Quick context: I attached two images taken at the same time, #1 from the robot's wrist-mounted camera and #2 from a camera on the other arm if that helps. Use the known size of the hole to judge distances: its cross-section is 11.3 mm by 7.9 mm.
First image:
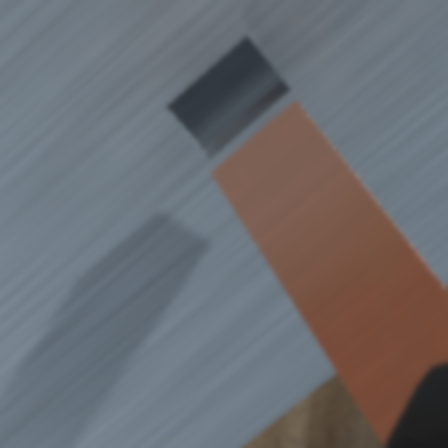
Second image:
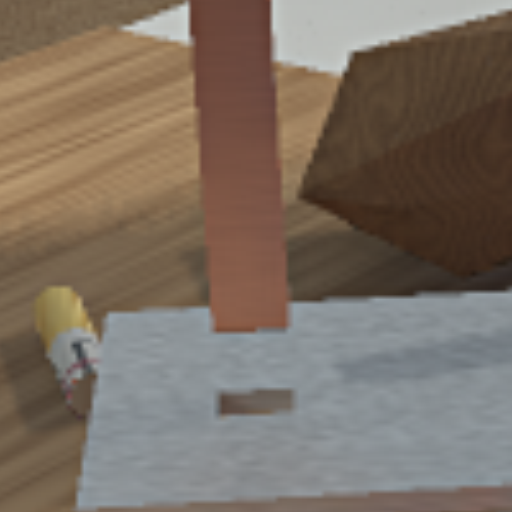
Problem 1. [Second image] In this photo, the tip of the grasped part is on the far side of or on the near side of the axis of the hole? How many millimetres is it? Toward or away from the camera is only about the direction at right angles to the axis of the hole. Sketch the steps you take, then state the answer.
The second image: tip at (251, 325), hole at (256, 402)
The first image: tip at (272, 158), hole at (227, 98)
Let g be the gap along the axis, d the offset away from the second image's camera, and s the offset to the right in the second image
s ≈ 0.2 mm
In the second image it looks 11.1 mm out along the axis: 0.9 g + 0.44 d = 11.1
In the first image it looks 7.6 mm out along the axis: 0.36 g + 0.92 d + 0.12 s = 7.6
Solving: g = 10.3 mm, d = 4.2 mm
Answer: 4.2 mm to the far side

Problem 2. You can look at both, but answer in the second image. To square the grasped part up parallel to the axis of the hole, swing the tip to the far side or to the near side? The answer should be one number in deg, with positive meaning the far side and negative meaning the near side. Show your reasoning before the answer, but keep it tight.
If it were straight, the grasped part would be seen about 66° from end-on
It's seen about 74° from end-on
Its tail end leans 74 - 66 = 8° to the far side, so its tip points to the near side
Answer: +8

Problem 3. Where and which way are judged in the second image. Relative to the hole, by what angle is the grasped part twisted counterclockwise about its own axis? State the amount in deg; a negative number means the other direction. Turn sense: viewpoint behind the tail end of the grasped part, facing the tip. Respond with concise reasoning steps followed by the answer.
Across its tip, its midline runs from (217, 327) to (286, 323)
Matched to the hole, that would run from (217, 327) to (286, 323)
So it's rolled about 0°
Answer: 0
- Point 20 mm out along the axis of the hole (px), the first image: (269, 161)
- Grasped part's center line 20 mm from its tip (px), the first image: (337, 250)
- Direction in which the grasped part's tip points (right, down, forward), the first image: [-0.19, -0.61, 0.77]
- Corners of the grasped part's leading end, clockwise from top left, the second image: (217, 320), (286, 316), (286, 329), (216, 333)
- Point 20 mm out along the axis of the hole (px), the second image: (247, 274)
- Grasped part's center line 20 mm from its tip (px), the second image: (242, 189)
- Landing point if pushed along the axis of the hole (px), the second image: (256, 389)
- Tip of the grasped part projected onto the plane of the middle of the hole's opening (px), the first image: (250, 126)
